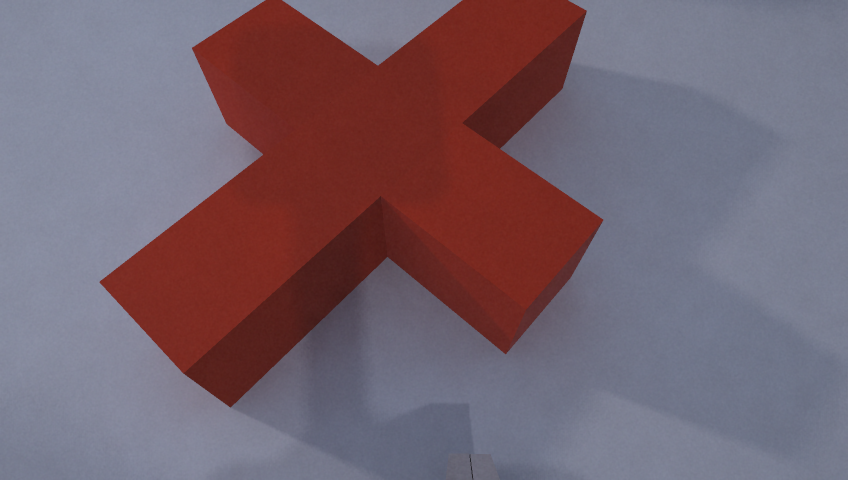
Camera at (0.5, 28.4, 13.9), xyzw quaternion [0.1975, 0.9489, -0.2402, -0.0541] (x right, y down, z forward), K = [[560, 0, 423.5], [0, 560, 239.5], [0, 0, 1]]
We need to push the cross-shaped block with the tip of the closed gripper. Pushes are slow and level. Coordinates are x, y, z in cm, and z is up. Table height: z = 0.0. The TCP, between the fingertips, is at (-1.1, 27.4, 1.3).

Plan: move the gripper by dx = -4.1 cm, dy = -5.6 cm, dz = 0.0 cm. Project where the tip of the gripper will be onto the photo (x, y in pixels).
(514, 195)

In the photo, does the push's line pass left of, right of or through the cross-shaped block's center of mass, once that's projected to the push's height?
Right of it

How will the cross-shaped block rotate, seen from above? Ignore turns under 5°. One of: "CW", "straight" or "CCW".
CCW

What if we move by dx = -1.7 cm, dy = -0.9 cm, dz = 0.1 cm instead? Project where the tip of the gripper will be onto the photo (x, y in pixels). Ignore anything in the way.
(520, 393)
